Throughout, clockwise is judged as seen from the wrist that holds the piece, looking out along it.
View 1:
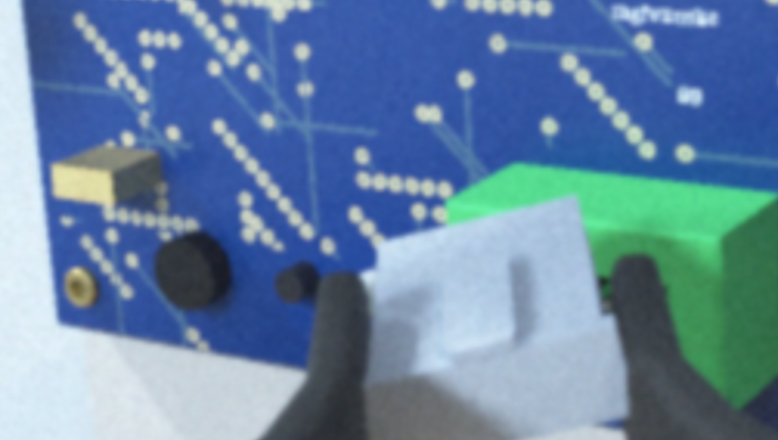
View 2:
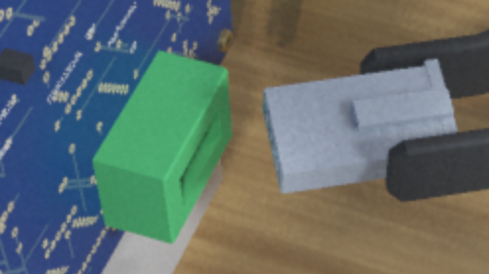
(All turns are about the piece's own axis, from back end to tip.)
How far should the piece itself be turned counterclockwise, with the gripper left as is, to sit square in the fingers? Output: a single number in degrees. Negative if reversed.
-11
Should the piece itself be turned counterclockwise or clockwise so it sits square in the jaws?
clockwise
